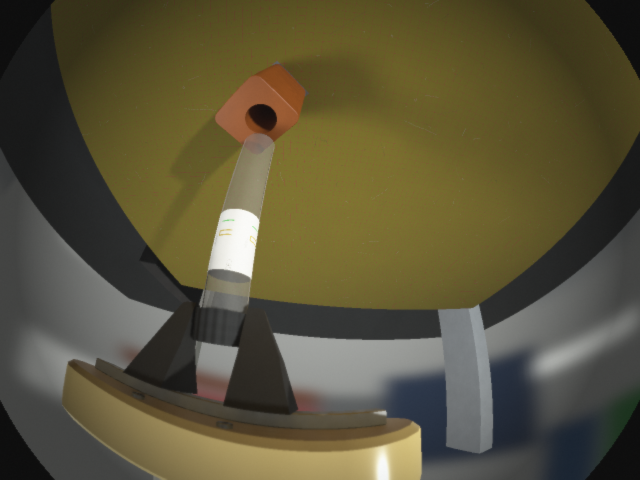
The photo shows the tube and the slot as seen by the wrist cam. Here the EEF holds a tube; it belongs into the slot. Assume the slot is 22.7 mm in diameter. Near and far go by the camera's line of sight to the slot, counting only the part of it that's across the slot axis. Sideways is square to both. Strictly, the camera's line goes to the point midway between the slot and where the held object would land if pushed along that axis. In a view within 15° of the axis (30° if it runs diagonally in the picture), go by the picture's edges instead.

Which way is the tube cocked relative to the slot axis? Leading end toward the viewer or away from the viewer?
toward

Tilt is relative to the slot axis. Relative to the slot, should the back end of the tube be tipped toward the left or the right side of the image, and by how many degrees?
Toward the left side, 7 degrees

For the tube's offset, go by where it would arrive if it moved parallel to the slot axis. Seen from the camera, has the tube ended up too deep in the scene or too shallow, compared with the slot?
Too deep

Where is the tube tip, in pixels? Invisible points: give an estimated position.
[259, 144]

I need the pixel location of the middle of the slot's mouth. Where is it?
[260, 119]

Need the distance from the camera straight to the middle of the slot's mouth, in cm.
16.1 cm

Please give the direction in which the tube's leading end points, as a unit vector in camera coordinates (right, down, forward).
[0.01, -0.89, 0.45]

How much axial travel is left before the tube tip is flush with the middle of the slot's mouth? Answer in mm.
6 mm

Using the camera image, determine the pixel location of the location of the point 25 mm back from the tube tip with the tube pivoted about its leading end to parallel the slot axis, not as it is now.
[250, 162]

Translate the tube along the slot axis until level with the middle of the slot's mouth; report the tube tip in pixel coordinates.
[261, 141]

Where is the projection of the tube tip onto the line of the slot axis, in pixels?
[258, 121]
